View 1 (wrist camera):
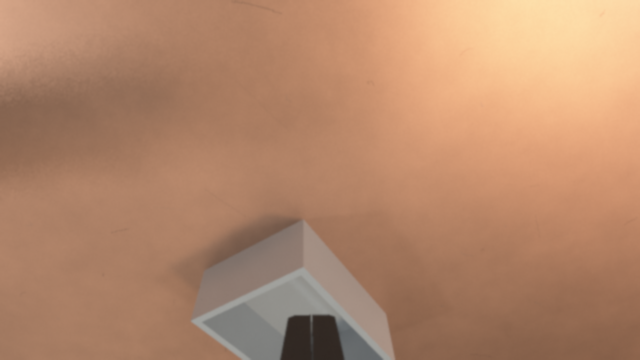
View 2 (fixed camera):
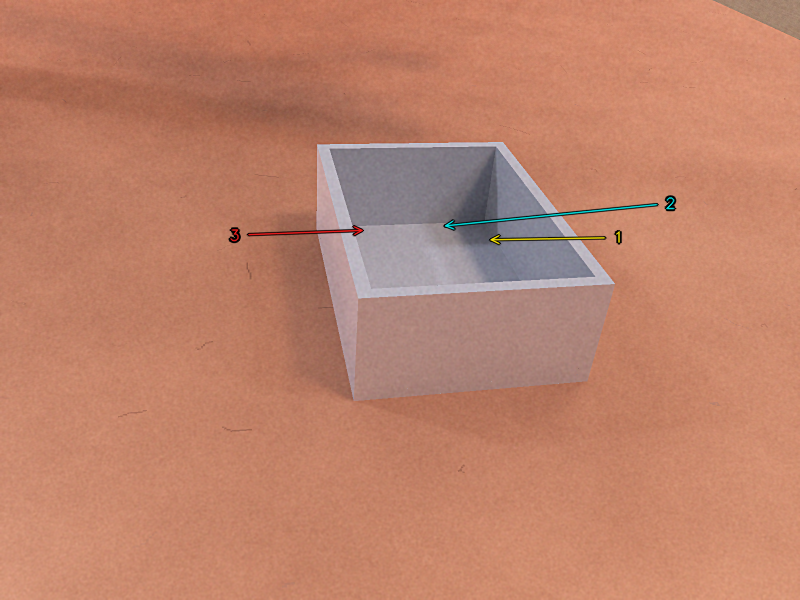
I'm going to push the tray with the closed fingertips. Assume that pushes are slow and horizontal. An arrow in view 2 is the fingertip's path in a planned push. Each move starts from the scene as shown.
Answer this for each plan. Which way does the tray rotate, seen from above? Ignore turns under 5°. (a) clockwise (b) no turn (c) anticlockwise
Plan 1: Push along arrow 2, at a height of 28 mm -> b
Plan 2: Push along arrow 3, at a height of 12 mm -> a
